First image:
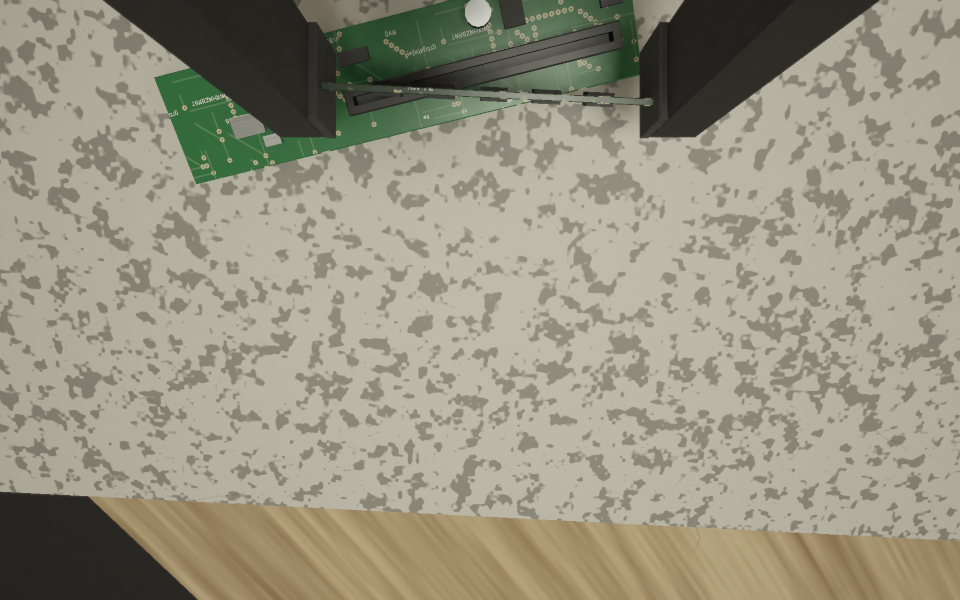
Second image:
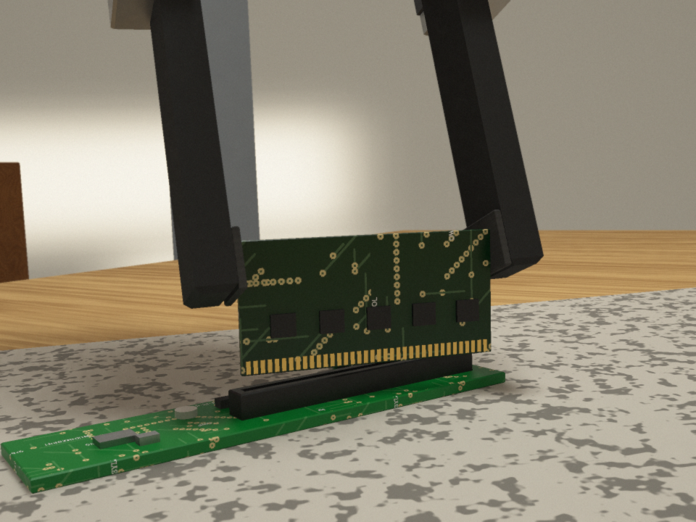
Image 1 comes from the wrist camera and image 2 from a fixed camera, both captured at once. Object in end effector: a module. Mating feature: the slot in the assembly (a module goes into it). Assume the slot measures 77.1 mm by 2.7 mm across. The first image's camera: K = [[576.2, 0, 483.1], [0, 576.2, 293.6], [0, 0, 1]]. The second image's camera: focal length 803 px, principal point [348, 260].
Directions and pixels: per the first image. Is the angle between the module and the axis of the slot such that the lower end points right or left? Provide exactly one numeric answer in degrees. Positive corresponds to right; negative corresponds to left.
-1
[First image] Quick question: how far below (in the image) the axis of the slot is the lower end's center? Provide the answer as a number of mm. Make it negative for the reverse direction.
7
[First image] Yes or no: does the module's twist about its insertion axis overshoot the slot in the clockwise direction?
Yes
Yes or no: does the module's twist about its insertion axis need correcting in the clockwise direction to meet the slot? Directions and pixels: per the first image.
No
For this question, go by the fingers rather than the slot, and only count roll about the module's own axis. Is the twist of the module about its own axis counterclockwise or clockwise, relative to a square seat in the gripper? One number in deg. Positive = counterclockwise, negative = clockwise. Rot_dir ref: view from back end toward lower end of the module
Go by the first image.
-3
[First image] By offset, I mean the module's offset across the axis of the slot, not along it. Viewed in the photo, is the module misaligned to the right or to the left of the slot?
Right
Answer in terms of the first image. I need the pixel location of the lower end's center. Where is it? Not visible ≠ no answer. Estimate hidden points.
[485, 93]
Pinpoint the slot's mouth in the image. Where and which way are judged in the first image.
[481, 69]
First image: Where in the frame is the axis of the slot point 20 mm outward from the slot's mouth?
[481, 65]
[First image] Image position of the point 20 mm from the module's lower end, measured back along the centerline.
[486, 94]
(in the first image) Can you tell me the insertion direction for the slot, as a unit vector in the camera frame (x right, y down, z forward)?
[-0.01, -0.32, 0.95]
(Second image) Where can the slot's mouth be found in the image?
[360, 367]
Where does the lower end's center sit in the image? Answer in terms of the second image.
[371, 363]
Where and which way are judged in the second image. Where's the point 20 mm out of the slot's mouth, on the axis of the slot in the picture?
[357, 300]
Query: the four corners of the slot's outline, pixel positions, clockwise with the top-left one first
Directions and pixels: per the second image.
[242, 389], [454, 348], [459, 349], [246, 391]
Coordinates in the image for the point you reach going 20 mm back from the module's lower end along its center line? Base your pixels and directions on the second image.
[370, 294]
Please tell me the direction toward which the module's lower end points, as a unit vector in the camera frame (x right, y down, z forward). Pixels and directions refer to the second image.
[0.03, 0.99, 0.10]
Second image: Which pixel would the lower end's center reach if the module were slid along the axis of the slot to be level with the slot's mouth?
[372, 371]
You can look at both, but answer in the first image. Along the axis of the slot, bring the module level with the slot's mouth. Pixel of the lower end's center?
[485, 93]
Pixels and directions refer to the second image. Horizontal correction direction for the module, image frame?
left
